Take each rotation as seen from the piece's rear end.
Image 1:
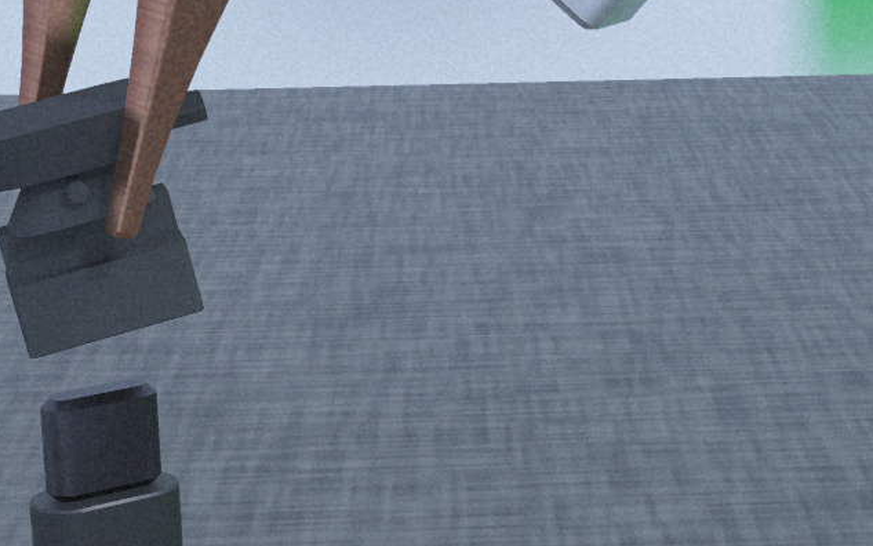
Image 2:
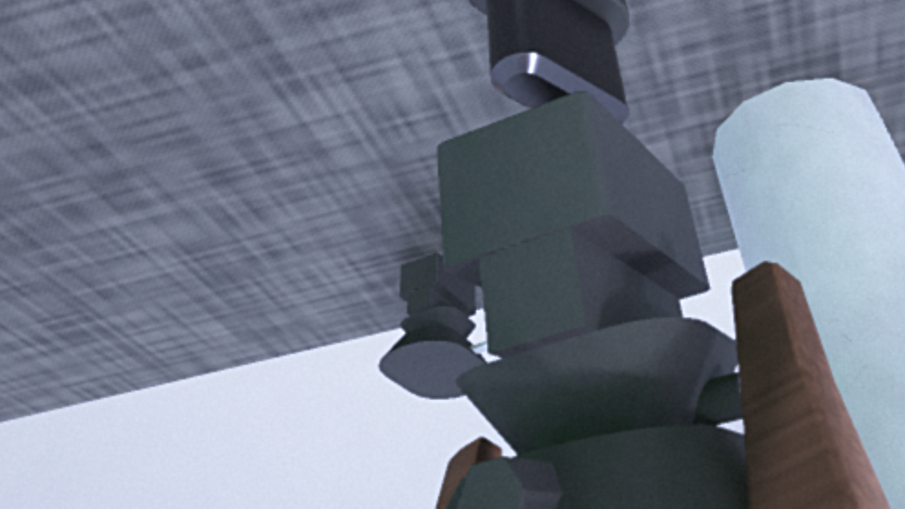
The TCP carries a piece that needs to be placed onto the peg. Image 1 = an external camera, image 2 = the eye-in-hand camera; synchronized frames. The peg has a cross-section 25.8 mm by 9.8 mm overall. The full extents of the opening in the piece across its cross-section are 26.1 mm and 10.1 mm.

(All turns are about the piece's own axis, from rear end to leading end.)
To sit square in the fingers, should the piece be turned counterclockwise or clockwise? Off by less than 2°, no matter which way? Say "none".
counterclockwise
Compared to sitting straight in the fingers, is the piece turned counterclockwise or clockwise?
clockwise
